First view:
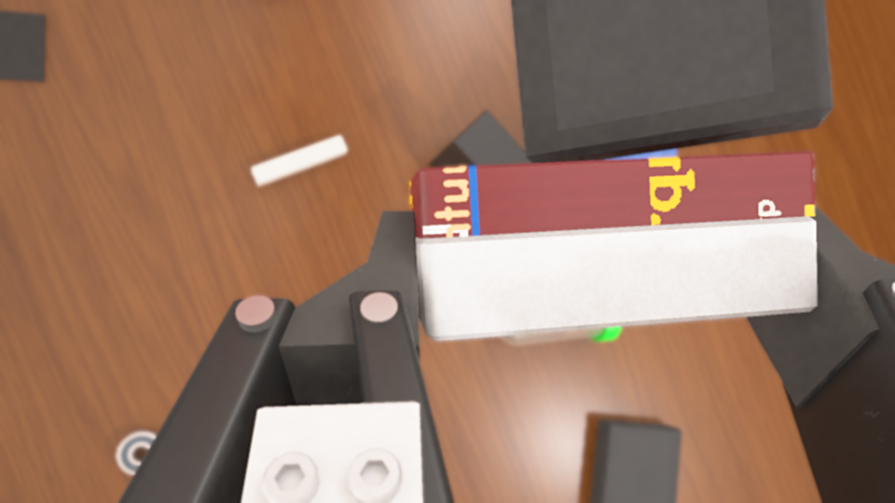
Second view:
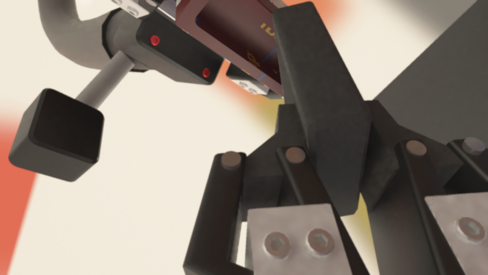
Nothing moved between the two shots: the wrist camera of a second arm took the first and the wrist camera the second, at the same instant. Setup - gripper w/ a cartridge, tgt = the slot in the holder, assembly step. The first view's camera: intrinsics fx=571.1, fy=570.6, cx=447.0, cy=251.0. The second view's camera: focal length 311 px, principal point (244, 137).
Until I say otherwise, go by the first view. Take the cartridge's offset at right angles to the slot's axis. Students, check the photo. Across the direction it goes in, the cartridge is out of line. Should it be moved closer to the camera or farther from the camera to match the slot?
Closer
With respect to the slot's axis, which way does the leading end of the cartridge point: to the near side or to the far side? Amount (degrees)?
0.6 degrees to the near side
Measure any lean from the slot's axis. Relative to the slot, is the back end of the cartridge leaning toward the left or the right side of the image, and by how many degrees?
Toward the left side, 2.7 degrees
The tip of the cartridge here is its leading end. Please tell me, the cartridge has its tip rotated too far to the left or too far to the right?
Too far to the right.
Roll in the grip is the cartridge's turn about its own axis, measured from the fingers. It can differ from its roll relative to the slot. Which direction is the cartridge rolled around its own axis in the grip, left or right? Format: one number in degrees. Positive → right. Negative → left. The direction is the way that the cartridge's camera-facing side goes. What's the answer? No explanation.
12.8
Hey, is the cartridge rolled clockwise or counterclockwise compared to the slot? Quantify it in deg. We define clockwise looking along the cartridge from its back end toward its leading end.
36.0 degrees clockwise
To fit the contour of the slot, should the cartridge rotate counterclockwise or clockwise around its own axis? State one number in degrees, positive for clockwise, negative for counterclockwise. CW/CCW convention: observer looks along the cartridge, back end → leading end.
-36.0
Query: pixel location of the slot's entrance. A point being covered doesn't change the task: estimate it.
(593, 168)
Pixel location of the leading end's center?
(665, 147)
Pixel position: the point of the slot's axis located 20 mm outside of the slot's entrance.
(588, 44)
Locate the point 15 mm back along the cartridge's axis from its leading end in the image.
(658, 62)
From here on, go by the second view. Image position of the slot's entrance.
(257, 44)
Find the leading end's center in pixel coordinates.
(296, 61)
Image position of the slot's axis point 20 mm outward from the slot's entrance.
(264, 78)
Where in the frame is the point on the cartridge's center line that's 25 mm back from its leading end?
(311, 103)
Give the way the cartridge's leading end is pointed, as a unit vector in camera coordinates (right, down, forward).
[-0.09, -0.74, 0.66]
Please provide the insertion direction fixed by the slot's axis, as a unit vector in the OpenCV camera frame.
[-0.10, -0.77, 0.63]
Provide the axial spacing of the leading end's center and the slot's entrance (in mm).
3.6
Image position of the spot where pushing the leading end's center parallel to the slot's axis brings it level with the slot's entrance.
(295, 55)
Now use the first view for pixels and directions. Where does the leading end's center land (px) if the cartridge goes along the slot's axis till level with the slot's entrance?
(666, 167)
